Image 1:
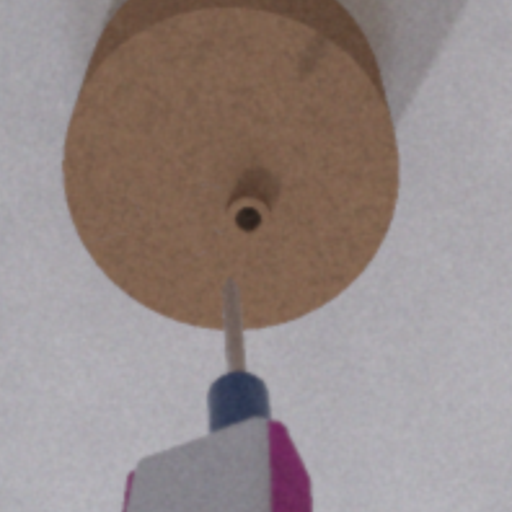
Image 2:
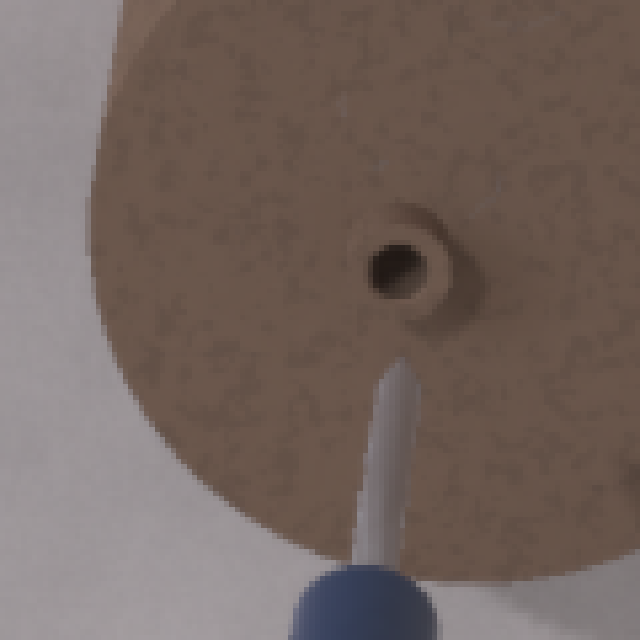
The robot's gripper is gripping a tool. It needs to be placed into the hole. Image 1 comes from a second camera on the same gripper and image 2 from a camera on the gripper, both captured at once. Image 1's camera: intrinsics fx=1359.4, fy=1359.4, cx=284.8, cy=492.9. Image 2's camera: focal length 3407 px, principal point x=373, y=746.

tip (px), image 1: x=229, y=277
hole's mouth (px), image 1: x=248, y=218
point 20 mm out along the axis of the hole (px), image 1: x=247, y=268
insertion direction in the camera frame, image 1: [-0.02, -0.56, 0.83]
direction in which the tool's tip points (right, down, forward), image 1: [-0.07, -0.61, 0.79]
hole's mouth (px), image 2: x=399, y=273
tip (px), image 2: x=403, y=360
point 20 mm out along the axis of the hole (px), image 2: x=401, y=395
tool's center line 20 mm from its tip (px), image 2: x=383, y=505
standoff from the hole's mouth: 20.9 mm
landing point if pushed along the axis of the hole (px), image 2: x=400, y=234
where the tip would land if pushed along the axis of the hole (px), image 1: x=231, y=225
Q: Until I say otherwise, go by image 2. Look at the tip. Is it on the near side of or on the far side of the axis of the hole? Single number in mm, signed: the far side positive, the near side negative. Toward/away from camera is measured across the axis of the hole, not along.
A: -3.1
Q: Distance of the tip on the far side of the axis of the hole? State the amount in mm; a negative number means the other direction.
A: -3.1
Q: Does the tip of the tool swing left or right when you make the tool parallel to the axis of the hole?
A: left
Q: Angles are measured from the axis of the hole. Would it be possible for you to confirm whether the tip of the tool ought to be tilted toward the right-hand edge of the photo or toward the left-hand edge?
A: It ought to be tilted toward the left-hand edge.
